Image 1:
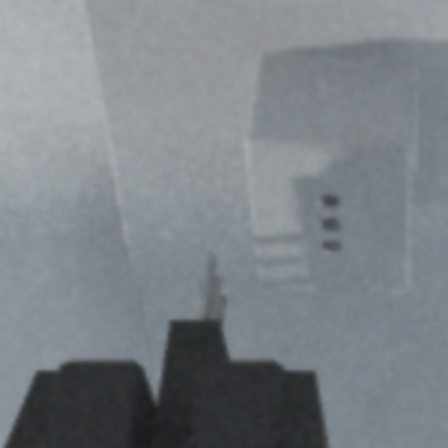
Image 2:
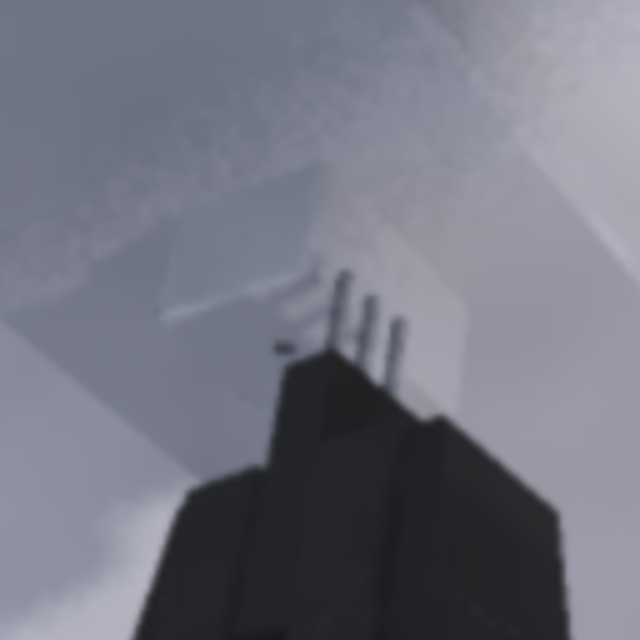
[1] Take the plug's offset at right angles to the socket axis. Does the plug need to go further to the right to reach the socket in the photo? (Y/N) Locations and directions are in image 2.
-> N
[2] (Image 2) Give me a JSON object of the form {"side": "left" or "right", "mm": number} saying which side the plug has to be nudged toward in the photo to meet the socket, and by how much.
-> {"side": "left", "mm": 3}
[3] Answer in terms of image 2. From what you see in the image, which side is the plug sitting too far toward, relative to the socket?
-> The right
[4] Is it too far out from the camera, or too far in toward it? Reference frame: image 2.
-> Too far in toward the camera, 10 mm.
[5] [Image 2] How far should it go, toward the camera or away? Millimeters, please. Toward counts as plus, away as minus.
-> -10 mm
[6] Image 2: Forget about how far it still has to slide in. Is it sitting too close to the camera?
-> Yes
